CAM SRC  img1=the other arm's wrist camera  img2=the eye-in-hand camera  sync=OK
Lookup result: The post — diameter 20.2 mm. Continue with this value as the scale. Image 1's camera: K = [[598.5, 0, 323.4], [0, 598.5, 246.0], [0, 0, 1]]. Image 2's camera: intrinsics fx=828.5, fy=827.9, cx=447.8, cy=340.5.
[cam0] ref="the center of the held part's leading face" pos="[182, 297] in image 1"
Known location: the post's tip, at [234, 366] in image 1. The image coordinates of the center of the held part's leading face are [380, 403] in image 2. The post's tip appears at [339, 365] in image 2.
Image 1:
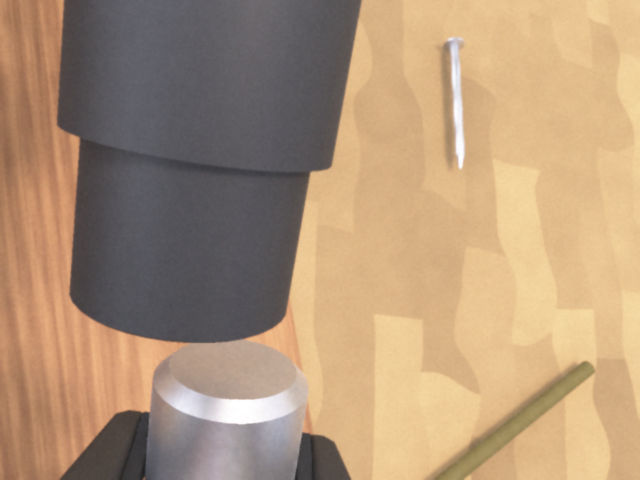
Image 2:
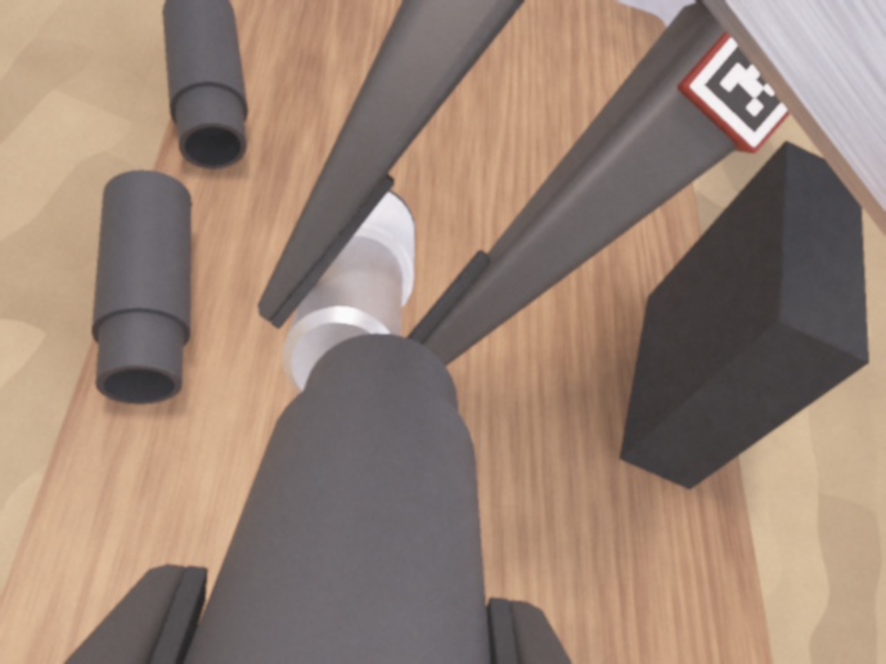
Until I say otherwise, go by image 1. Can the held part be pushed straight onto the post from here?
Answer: Not yet. Shift the held part 7.2 mm to the right and 2.8 mm away from the viewer. Then guide it straight on.
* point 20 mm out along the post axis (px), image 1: [252, 217]
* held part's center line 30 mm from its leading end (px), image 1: [214, 33]
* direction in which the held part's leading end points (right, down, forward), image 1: [-0.17, 0.95, 0.26]
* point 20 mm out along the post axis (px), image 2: [327, 423]
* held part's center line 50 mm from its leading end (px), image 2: [349, 621]
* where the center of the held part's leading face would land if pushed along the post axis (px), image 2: [383, 375]
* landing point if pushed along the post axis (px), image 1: [175, 373]
